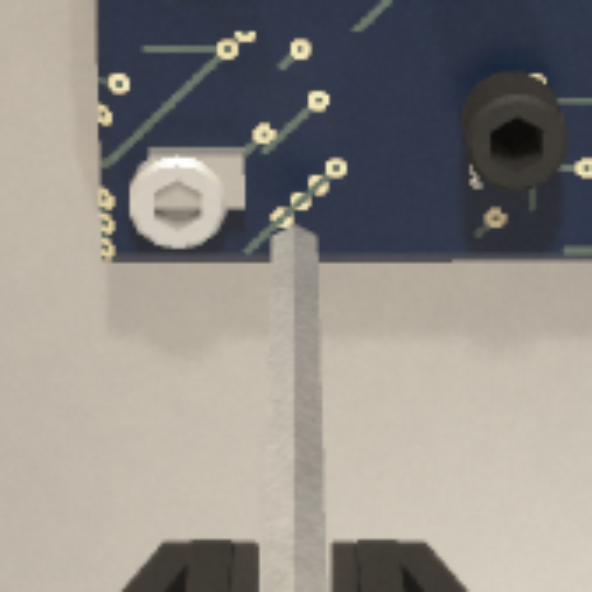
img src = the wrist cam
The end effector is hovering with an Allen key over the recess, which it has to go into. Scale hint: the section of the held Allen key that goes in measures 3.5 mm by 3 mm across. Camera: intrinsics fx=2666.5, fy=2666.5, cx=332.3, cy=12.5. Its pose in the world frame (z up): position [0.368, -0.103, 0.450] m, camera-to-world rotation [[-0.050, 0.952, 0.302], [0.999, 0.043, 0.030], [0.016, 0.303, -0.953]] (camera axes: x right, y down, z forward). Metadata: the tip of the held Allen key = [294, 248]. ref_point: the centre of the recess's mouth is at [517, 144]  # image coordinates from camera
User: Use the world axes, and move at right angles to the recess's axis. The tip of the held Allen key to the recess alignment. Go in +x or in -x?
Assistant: -x
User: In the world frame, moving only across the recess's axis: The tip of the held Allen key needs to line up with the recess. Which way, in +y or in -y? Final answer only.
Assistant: +y
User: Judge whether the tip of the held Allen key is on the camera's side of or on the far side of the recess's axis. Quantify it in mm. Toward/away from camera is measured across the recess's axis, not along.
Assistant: 5.0 mm to the far side
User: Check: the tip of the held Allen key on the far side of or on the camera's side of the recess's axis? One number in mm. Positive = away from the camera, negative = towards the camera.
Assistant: 5.0
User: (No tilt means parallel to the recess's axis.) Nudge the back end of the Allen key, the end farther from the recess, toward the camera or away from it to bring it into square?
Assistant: Away from it
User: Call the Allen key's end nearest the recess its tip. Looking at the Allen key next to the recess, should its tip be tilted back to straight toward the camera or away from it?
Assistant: Its tip should be tilted back toward the camera.
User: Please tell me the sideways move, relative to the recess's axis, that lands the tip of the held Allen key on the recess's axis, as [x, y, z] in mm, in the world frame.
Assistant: [-7.5, 14.6, 0.0]
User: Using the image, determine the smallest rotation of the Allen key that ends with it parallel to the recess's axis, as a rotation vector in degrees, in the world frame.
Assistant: [0, 5, 0]
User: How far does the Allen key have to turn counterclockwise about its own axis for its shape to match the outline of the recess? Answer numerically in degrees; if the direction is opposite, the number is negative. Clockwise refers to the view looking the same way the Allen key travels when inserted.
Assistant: 0.0
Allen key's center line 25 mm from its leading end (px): [294, 377]
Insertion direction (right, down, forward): [-0.02, -0.30, 0.95]
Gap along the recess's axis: 1.5 mm
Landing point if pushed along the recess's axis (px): [294, 239]
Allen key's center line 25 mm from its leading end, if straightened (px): [295, 414]
